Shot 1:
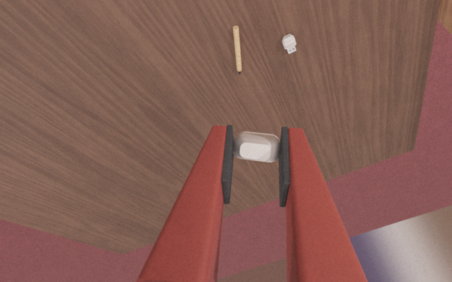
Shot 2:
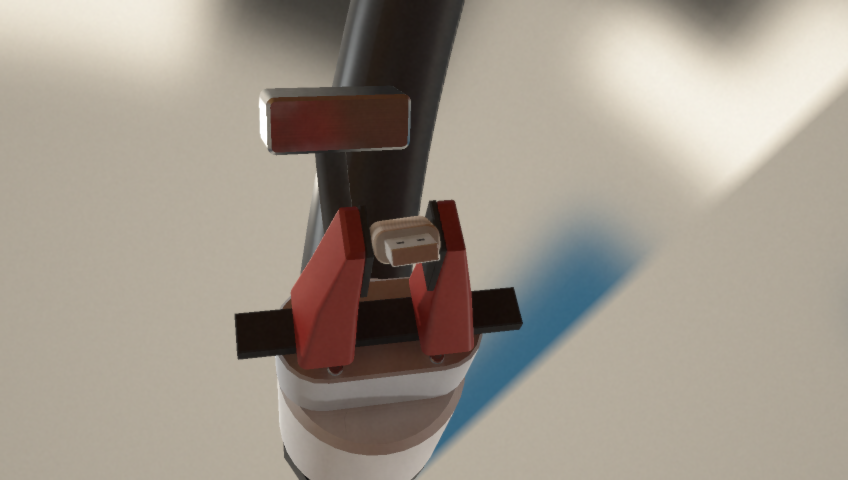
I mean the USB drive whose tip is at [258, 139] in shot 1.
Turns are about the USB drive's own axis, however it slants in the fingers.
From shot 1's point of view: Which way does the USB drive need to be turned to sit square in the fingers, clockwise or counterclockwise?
counterclockwise
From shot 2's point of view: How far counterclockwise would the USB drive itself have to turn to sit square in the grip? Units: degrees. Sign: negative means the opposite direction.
-4
